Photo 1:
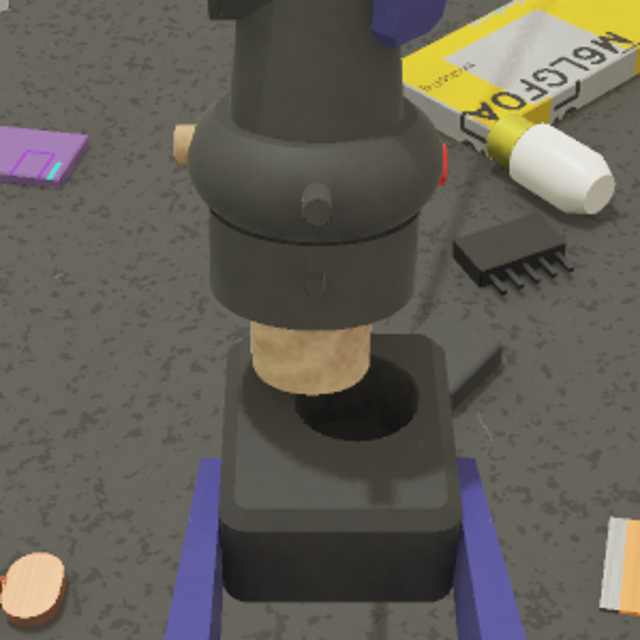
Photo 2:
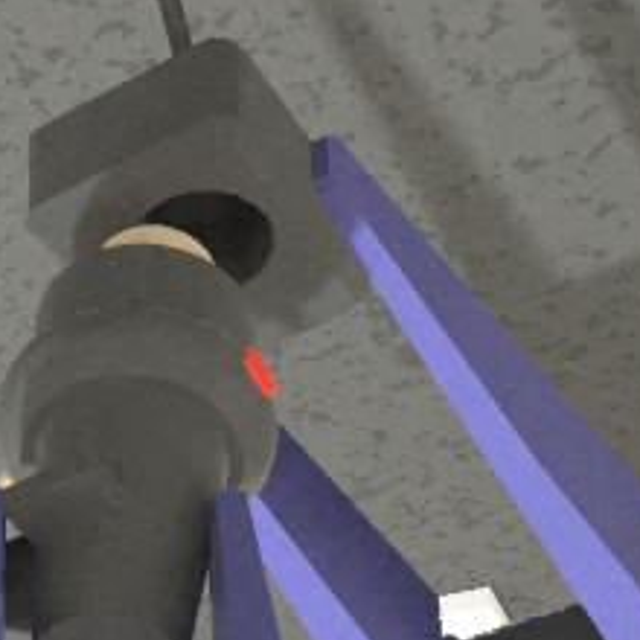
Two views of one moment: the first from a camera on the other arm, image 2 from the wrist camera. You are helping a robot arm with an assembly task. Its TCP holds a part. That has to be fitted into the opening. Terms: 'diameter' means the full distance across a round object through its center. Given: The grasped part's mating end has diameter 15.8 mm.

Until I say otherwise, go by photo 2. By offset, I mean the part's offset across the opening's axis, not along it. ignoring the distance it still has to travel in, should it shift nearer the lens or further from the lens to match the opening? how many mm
nearer the lens, 1 mm

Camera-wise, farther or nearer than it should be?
Farther

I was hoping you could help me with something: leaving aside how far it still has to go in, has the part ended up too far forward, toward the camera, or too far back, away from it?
back

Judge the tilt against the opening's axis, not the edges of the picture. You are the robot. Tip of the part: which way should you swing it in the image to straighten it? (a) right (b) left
b

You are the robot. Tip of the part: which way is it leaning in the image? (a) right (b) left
a

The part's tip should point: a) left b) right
a

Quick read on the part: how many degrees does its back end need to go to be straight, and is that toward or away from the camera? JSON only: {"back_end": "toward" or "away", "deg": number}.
{"back_end": "away", "deg": 10}

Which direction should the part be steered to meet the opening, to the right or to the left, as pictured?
It should be steered to the right.

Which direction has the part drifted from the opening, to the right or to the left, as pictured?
It has drifted to the left.
